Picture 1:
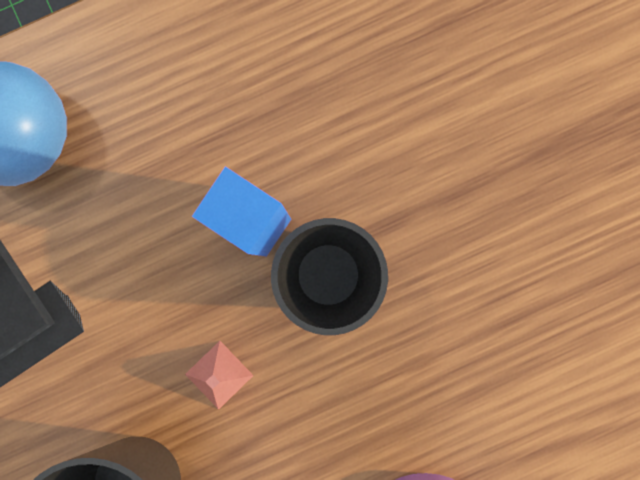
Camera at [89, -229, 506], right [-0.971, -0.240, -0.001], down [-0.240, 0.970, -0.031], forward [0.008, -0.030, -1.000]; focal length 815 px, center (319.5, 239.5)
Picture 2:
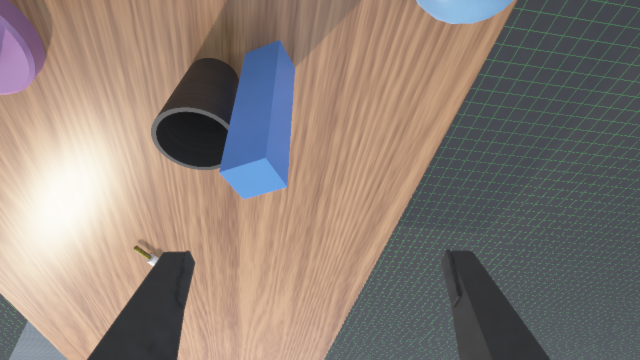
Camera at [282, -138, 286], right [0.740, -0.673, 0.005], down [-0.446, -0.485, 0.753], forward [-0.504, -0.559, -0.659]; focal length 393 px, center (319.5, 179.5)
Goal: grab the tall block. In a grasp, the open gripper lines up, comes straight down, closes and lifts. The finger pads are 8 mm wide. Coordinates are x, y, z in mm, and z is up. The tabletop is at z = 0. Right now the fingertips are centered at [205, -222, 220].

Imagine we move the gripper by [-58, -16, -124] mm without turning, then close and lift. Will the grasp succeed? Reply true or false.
true

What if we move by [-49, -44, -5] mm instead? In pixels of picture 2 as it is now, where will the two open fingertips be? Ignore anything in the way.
[214, 319] and [392, 318]

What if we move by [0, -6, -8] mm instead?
[212, 243] and [447, 243]

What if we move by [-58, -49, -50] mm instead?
[227, 247] and [374, 247]

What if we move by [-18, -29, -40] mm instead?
[242, 217] and [421, 216]

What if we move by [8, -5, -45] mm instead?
[239, 155] and [443, 154]

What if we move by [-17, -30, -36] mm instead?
[243, 223] and [424, 223]

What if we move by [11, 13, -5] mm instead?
[179, 213] and [449, 212]

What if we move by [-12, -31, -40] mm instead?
[253, 212] and [433, 212]
